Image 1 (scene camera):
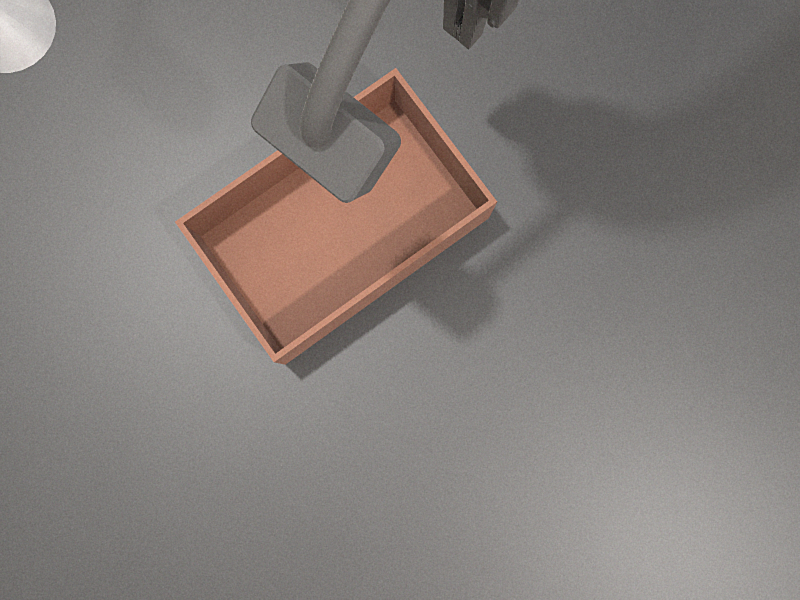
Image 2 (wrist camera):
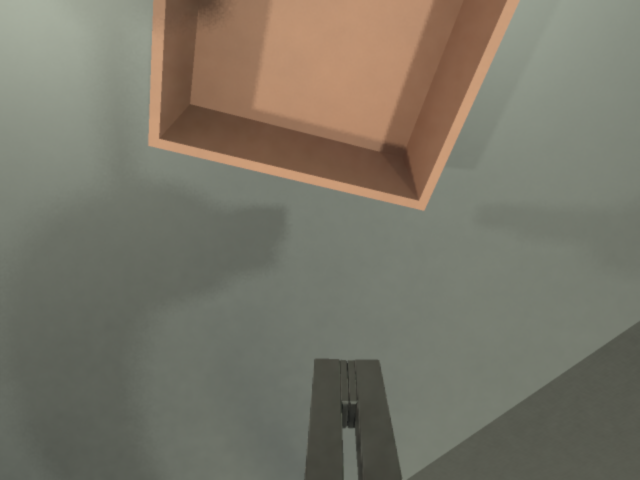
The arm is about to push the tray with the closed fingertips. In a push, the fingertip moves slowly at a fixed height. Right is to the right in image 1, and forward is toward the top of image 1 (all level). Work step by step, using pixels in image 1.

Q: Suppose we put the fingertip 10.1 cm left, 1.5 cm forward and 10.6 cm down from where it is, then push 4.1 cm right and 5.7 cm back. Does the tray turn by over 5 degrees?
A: Center of mass: [340, 222]
Path: [315, 78] to [370, 152]
Looking along the push, its line passes 4.8 cm left of the center of mass.
Pushing on the left turns it clockwise.
Answer: Yes.
